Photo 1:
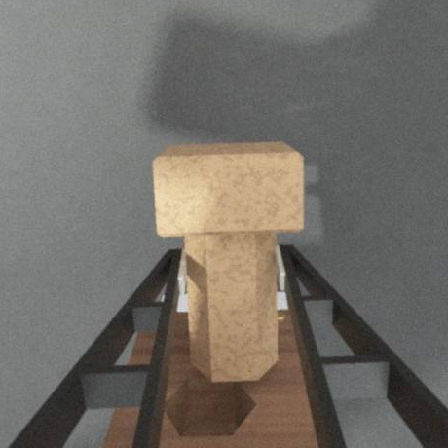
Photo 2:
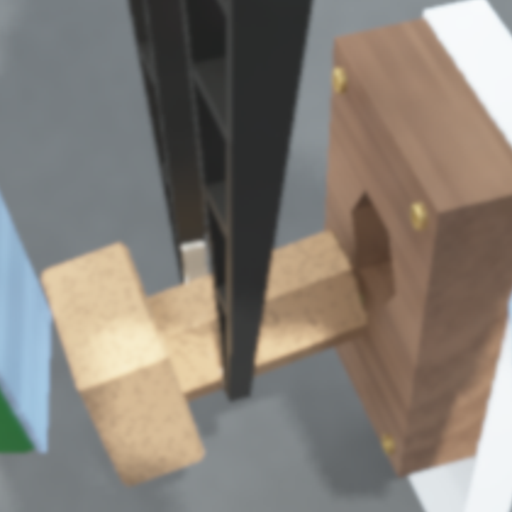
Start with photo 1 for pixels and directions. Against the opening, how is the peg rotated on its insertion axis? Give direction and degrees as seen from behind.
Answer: Anticlockwise 2°

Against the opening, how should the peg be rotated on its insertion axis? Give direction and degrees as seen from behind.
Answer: Clockwise 2°

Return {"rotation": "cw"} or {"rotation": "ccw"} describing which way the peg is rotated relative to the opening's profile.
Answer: {"rotation": "ccw"}

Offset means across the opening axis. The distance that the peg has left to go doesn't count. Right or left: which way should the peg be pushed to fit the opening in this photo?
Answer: It should be pushed to the left.

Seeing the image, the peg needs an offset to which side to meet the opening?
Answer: The left

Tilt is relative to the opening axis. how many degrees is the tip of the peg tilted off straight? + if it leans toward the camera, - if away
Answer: +9°

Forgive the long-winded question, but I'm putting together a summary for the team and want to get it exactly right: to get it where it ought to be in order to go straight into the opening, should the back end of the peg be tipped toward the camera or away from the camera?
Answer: Toward

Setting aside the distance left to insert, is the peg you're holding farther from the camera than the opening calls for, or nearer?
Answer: Farther

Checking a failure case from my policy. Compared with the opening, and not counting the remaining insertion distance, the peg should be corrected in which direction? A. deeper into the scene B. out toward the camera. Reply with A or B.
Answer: B

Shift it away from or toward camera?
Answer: Toward
